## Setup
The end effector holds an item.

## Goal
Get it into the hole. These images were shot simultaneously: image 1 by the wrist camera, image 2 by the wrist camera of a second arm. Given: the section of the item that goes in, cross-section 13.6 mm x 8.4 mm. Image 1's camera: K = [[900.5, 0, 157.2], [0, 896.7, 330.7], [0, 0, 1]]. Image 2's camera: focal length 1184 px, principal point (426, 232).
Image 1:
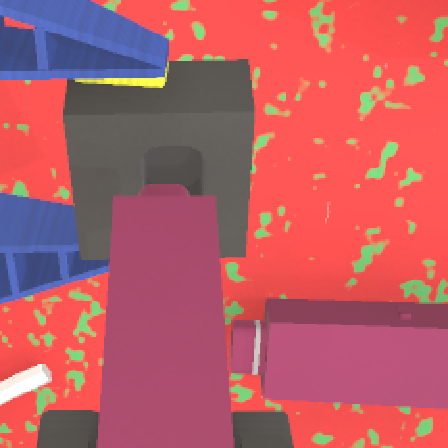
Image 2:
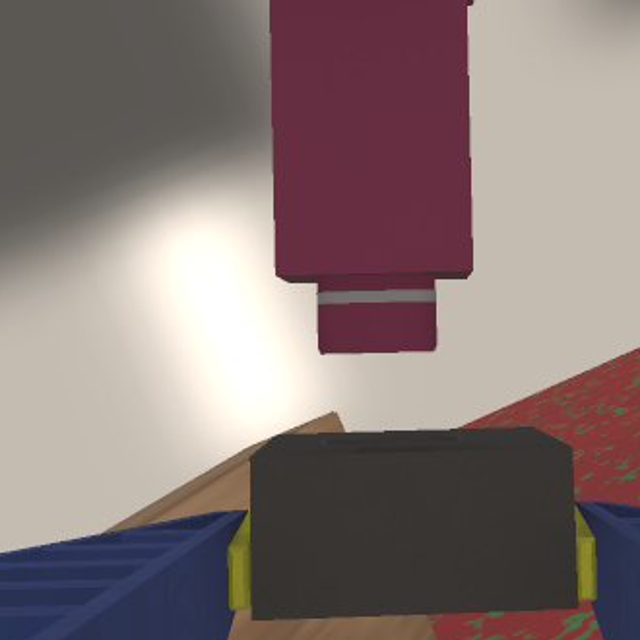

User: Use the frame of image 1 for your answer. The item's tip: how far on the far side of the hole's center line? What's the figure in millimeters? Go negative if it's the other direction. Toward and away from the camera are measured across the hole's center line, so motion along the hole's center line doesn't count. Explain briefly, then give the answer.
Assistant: Image 1: tip at (164, 214), hole at (173, 183)
Image 2: tip at (378, 352), hole at (392, 438)
Let g be the gap along the axis, d the offset away from image 1's camera, and s the offset to the right in image 1
s ≈ -1.6 mm
In image 1 it looks 5.0 mm out along the axis: 0.62 g + 0.79 d + 0.01 s = 5.0
In image 2 it looks 9.8 mm out along the axis: 1.0 g + 0.08 s = 9.8
Solving: g = 9.9 mm, d = -1.4 mm
Answer: -1.4

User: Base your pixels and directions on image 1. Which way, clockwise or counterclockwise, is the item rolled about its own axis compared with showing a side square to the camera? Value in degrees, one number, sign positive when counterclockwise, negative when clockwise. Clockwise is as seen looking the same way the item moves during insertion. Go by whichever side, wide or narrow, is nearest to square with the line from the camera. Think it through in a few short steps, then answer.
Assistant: Across its tip, its midline runs from (140, 214) to (188, 214)
Square to the camera, that would run from (140, 214) to (188, 214)
So it's rolled about 0°
Answer: 0

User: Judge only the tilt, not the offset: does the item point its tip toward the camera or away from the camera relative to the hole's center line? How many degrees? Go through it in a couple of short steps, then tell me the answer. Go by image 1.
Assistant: If it were straight, the item would be seen about 40° from end-on
It's seen about 40° from end-on
Its rear end leans 40 - 40 = 0°
Answer: 0 degrees
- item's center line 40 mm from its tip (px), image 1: (164, 403)
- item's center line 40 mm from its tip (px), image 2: (370, 13)
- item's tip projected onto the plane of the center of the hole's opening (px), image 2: (380, 440)
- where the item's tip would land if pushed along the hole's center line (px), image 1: (163, 177)

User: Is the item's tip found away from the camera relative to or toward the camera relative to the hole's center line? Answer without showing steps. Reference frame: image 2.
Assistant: toward

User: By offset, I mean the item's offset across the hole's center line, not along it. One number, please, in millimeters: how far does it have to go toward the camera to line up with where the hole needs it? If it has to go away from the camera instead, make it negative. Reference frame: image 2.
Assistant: -1.6 mm

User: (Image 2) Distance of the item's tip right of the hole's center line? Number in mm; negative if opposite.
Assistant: -1.4

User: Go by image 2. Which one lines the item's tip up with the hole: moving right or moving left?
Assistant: right
